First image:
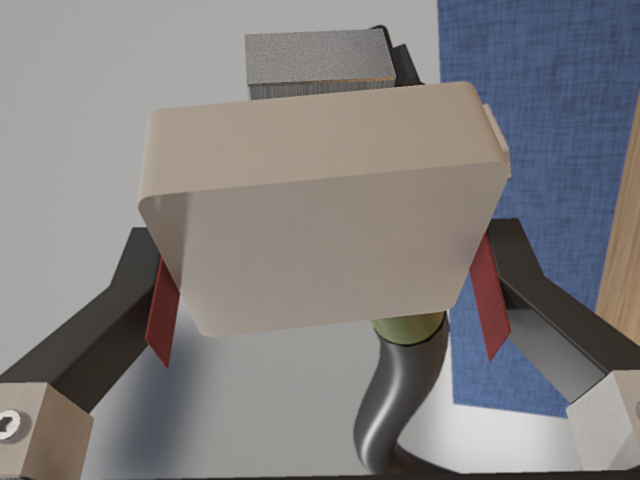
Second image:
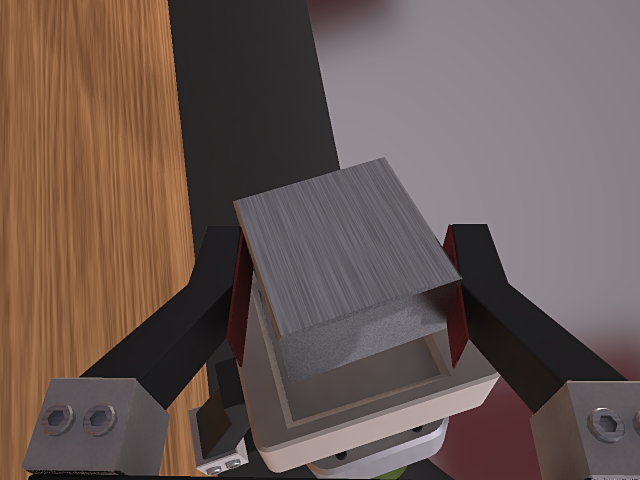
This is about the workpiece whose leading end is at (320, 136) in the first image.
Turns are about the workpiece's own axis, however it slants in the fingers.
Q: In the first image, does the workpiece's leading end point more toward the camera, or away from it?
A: Toward
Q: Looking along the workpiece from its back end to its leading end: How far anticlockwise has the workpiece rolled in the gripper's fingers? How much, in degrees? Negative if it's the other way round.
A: 21
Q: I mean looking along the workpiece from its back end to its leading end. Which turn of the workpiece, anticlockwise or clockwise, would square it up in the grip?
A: Clockwise
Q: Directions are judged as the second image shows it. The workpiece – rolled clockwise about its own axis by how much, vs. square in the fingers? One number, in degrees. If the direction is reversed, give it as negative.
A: -21
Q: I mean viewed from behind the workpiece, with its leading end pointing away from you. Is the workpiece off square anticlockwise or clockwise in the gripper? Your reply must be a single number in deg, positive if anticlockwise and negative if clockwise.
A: 21
